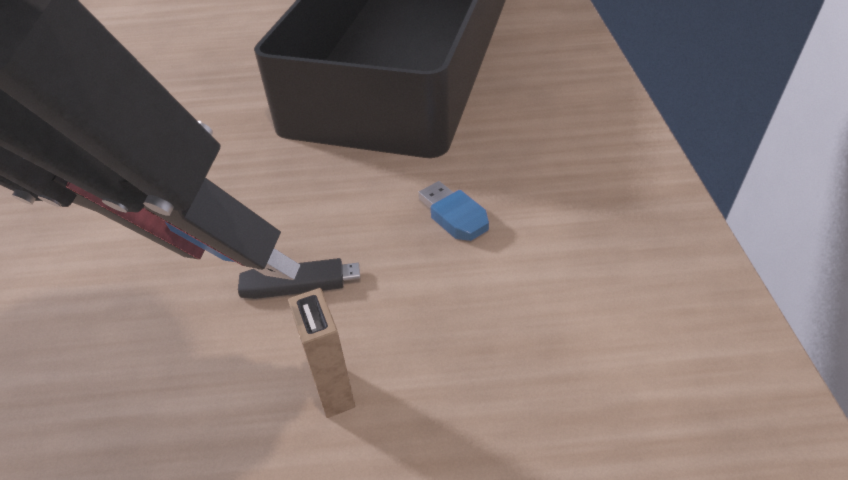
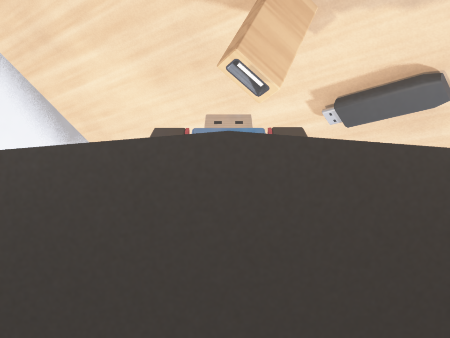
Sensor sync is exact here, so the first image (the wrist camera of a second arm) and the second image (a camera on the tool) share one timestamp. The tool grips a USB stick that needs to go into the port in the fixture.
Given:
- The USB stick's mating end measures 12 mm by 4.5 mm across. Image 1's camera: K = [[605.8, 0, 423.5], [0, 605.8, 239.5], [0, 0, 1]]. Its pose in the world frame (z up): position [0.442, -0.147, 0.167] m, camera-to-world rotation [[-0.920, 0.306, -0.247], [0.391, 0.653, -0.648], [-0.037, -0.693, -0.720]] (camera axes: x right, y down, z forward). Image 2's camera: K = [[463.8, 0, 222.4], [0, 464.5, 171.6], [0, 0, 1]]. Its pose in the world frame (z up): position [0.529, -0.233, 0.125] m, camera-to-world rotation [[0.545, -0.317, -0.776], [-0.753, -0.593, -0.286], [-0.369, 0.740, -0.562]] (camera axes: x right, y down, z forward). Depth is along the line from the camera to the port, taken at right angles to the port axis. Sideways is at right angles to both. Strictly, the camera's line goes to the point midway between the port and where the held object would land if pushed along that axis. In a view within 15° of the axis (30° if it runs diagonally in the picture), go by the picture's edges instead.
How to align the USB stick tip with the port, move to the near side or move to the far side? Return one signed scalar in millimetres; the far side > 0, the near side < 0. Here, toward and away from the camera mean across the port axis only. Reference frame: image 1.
0
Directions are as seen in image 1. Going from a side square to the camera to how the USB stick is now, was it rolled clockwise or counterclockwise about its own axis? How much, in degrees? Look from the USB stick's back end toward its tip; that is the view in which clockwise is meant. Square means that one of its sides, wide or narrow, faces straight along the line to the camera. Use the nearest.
14.4 degrees counterclockwise
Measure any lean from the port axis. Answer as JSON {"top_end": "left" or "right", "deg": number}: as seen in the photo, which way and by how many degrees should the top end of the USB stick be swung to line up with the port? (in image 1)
{"top_end": "right", "deg": 31.3}
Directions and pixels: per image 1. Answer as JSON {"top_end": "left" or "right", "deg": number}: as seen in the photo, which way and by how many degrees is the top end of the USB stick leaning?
{"top_end": "left", "deg": 31.3}
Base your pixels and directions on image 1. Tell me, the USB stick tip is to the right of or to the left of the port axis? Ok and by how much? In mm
4 mm left
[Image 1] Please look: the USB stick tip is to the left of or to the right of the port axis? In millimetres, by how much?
4 mm left
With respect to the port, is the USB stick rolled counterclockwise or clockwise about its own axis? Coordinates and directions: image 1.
counterclockwise
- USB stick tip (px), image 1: (282, 270)
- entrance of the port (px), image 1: (311, 313)
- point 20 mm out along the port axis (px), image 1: (299, 269)
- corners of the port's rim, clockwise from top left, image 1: (297, 301), (314, 295), (326, 327), (309, 333)
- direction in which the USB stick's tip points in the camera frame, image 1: [0.52, 0.45, 0.72]
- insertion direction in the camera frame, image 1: [0.04, 0.69, 0.72]
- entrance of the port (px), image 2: (247, 78)
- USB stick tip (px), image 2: (228, 121)
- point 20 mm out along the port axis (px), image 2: (222, 124)
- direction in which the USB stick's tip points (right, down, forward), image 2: [0.01, -0.49, 0.87]
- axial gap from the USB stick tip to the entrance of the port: 22 mm
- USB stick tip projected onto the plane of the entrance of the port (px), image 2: (255, 70)
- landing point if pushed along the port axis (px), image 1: (298, 319)
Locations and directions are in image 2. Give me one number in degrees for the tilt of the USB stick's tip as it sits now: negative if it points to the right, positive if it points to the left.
+10.5°
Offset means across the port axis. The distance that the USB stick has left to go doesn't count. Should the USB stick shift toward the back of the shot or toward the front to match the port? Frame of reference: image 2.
Toward the back
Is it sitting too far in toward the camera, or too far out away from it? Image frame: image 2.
Too far in toward the camera
